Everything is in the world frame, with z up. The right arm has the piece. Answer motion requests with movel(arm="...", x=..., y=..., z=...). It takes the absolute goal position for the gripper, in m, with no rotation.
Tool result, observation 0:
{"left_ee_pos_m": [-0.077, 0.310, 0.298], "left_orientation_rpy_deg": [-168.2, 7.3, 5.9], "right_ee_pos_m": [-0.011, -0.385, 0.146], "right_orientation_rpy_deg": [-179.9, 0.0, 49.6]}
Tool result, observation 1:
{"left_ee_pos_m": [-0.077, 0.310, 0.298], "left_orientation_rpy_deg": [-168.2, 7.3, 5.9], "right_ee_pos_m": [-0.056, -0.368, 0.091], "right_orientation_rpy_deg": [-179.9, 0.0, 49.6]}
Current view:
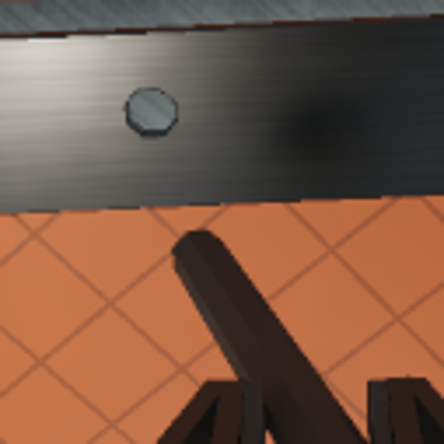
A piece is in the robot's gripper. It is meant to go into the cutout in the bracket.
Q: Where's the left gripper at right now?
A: [-0.077, 0.310, 0.298]
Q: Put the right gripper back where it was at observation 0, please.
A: movel(arm="right", x=-0.011, y=-0.385, z=0.146)
